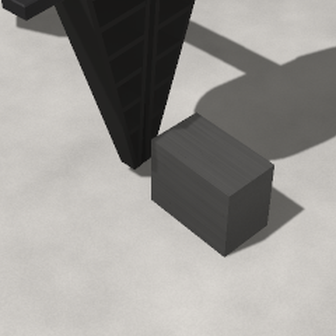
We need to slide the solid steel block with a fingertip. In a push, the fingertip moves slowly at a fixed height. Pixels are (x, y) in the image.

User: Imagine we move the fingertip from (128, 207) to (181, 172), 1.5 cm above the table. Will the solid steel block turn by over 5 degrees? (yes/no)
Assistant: yes
